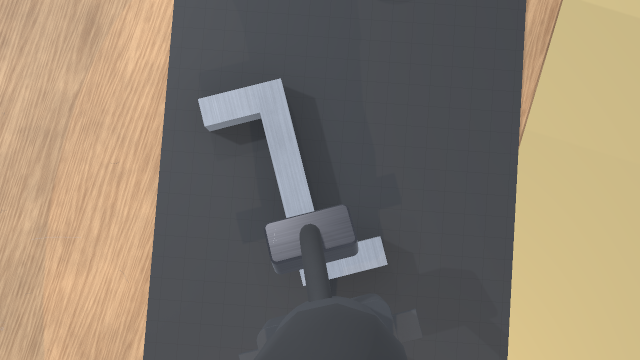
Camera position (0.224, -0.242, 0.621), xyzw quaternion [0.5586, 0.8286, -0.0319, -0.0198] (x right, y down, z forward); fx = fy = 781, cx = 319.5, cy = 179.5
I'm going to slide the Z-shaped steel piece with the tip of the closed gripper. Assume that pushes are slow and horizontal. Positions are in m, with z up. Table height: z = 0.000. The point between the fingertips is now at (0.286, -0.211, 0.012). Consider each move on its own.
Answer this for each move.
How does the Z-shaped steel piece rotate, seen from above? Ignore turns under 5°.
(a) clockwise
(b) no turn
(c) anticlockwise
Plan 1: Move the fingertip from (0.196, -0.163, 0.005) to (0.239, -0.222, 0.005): a
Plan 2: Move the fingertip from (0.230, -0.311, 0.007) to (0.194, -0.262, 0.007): c
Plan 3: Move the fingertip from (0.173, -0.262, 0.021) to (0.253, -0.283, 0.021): a
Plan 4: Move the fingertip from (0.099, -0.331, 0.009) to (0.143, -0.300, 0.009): b
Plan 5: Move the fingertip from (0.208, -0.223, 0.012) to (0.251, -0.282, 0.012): a
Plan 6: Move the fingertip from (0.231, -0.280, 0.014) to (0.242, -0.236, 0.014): c
